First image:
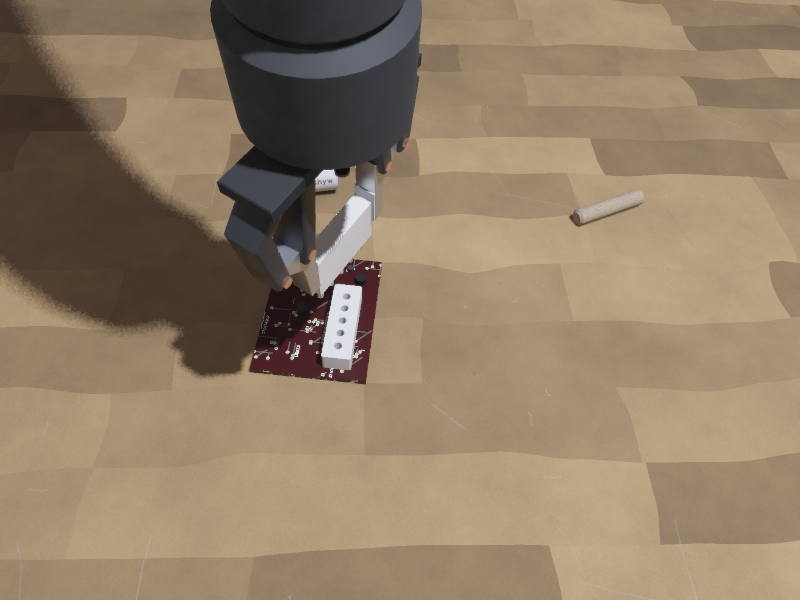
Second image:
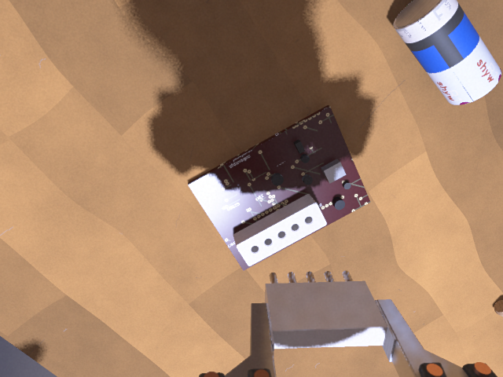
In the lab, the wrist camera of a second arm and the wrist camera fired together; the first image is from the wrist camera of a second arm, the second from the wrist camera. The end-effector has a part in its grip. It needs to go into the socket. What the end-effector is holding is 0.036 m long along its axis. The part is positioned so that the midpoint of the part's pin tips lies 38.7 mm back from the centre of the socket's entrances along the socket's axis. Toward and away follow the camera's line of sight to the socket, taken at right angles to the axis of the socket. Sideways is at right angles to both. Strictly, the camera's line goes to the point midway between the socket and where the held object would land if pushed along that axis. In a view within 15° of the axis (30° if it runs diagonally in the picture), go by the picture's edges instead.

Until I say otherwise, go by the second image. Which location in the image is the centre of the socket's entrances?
[281, 235]
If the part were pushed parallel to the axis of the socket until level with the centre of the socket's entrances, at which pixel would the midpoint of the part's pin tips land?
[286, 231]
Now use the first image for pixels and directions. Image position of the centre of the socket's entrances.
[342, 320]
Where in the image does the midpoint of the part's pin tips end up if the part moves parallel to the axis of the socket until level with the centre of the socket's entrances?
[342, 315]
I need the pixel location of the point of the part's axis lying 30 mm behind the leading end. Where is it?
[337, 236]
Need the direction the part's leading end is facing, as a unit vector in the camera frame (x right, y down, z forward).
[-0.04, 0.47, 0.88]
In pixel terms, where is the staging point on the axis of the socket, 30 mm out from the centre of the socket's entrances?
[340, 286]
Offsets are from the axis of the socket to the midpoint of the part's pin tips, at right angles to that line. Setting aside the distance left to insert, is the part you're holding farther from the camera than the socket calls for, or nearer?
Farther
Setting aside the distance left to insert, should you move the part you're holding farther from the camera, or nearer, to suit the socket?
Nearer
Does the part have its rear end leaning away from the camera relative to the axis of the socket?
no
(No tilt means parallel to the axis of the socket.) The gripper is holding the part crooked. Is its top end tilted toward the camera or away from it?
toward
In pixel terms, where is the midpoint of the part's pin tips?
[340, 271]
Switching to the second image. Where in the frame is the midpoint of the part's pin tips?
[309, 274]
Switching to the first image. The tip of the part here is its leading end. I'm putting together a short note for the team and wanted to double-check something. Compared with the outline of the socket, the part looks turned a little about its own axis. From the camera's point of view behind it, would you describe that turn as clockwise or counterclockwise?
Clockwise
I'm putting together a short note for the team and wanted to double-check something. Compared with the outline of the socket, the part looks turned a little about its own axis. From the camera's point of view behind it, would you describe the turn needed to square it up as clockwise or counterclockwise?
Counterclockwise
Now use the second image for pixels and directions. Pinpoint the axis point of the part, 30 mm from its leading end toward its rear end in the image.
[325, 325]
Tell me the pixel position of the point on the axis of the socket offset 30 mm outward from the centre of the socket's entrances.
[298, 267]
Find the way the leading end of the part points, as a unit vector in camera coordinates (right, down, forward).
[-0.04, -0.43, 0.90]
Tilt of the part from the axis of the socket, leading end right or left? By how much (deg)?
right, 7.4°
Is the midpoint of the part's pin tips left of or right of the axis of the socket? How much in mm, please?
right, 3 mm
